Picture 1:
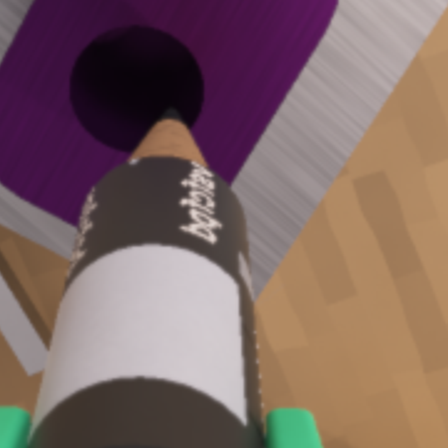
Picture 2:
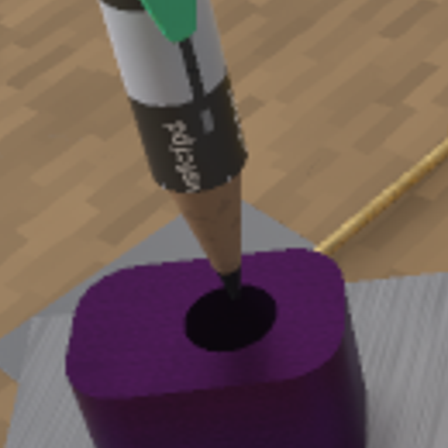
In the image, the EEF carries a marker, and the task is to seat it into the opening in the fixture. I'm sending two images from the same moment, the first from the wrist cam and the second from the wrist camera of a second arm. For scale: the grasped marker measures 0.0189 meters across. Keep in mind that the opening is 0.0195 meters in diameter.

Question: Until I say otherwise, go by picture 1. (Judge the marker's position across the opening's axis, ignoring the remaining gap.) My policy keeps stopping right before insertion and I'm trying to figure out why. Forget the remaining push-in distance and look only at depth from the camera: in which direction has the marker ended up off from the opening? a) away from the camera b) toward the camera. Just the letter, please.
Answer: a

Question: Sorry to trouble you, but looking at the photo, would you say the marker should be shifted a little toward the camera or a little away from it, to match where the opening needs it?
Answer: toward

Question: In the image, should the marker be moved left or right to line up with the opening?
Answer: Left

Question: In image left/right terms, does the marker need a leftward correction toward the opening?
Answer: Yes

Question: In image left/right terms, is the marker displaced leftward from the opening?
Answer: No
